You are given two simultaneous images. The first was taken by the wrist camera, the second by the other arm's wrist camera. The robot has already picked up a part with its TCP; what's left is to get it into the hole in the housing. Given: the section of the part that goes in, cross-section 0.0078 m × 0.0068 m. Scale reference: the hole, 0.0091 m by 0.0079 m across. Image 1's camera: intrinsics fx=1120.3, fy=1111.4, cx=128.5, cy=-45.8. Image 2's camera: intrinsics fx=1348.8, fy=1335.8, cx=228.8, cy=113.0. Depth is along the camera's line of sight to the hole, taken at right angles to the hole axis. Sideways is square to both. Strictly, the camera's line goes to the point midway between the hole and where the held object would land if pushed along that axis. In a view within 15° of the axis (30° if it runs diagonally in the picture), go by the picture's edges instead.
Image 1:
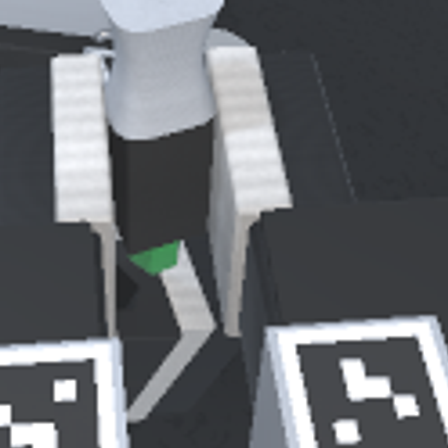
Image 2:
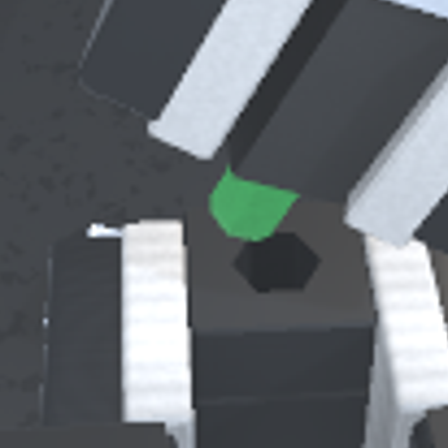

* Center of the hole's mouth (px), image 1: (112, 287)
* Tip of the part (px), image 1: (154, 257)
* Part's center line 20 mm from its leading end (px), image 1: (156, 166)
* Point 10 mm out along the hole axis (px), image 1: (141, 243)
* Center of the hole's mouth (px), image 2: (276, 261)
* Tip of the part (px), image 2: (238, 217)
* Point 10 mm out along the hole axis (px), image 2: (279, 191)
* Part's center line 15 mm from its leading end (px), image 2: (309, 113)
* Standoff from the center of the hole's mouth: 7 mm
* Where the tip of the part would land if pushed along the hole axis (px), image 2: (238, 264)
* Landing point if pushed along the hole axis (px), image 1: (135, 286)

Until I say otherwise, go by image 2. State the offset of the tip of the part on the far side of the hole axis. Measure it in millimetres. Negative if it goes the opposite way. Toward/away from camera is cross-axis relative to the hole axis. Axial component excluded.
-1

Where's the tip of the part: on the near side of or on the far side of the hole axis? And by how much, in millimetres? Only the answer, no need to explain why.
1 mm to the near side

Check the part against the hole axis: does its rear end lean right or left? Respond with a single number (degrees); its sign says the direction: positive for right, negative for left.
+25

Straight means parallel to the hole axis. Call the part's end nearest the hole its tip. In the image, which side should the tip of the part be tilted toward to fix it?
Right

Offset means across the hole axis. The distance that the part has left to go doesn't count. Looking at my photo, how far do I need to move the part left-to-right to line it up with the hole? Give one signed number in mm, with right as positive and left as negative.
+4 mm

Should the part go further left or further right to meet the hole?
right
